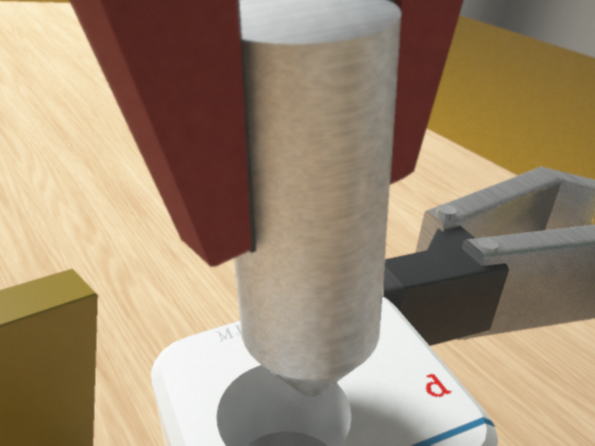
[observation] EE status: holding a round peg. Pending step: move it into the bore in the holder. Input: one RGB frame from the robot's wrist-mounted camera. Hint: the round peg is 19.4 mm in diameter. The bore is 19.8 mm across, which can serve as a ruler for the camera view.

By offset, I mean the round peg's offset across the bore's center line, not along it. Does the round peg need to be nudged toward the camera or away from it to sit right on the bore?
Toward it
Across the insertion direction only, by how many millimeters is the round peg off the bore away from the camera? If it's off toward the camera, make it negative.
+3.2 mm
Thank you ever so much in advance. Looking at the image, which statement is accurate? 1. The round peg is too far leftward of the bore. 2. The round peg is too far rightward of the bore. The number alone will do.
2
